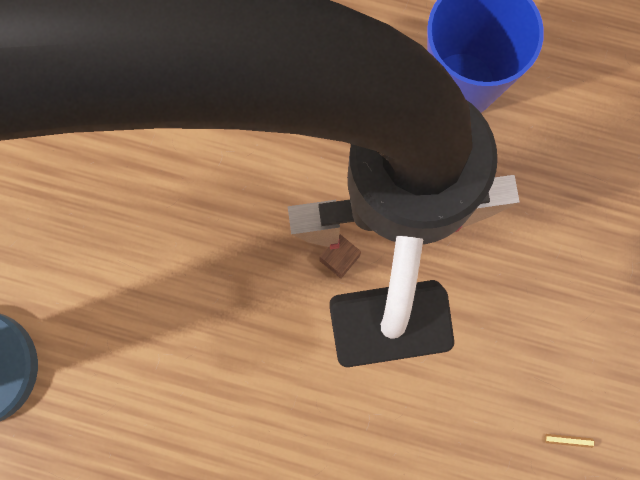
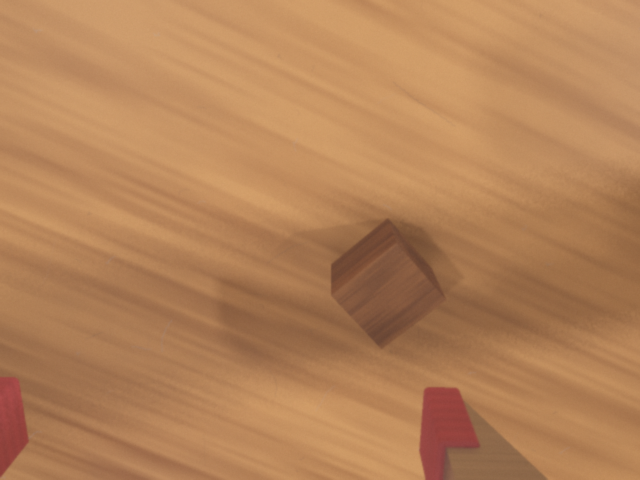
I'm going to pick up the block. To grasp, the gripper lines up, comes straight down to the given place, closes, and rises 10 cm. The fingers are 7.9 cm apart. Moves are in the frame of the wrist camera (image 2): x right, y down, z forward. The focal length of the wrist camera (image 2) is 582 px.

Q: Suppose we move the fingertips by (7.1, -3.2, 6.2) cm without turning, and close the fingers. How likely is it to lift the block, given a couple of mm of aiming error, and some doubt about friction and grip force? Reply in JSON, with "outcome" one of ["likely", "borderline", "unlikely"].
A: {"outcome": "unlikely"}

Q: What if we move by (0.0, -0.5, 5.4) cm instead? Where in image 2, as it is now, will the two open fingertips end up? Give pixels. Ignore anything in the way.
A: (118, 339) and (388, 345)
